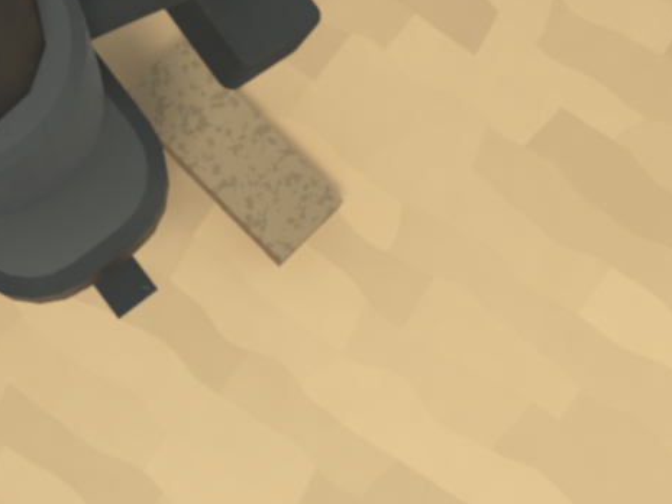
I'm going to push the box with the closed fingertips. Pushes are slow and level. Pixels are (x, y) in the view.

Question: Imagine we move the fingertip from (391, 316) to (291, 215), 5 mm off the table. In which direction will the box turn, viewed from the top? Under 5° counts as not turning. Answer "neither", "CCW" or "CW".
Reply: neither
